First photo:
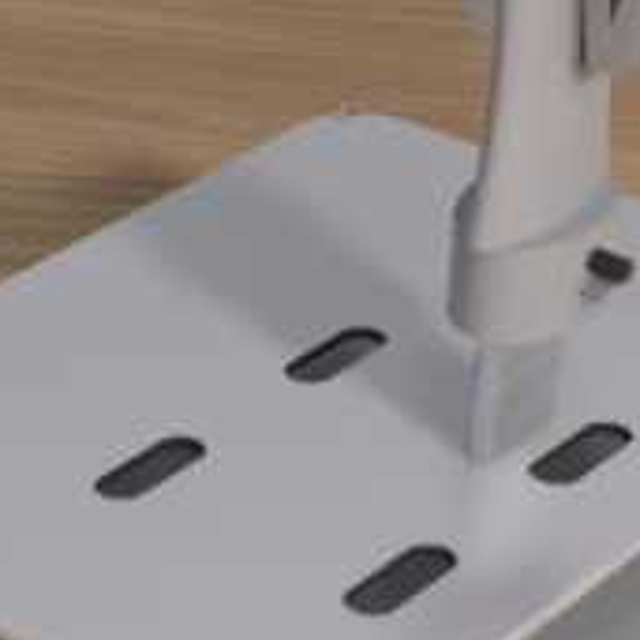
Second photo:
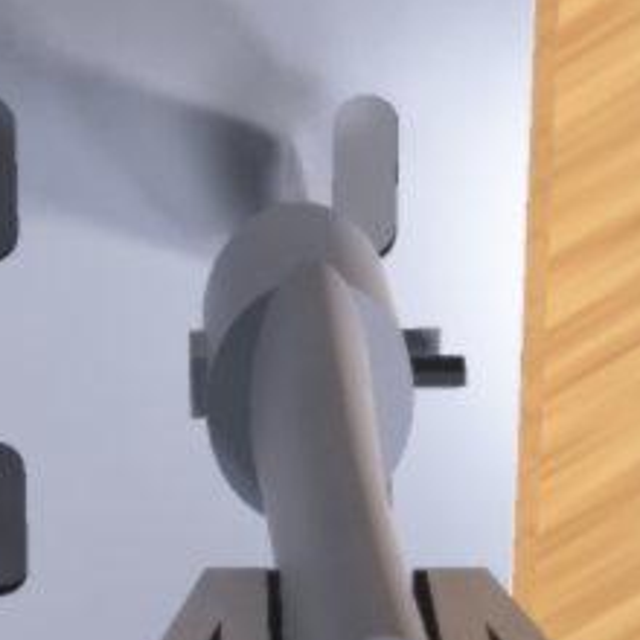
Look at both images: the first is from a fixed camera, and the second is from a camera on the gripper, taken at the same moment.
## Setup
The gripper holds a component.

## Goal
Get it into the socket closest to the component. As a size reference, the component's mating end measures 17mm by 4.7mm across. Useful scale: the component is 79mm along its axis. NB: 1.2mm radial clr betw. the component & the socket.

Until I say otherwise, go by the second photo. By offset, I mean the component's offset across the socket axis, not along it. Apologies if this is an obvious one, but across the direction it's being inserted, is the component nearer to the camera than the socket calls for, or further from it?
further

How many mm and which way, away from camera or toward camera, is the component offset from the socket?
2.1 mm away from the camera.

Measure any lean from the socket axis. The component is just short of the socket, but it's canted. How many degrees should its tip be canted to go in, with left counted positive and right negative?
-2°

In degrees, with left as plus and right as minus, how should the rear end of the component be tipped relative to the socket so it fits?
+2°

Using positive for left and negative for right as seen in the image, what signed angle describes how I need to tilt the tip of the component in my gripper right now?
-2°

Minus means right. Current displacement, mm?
9.6 mm

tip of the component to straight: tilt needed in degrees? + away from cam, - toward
+4°
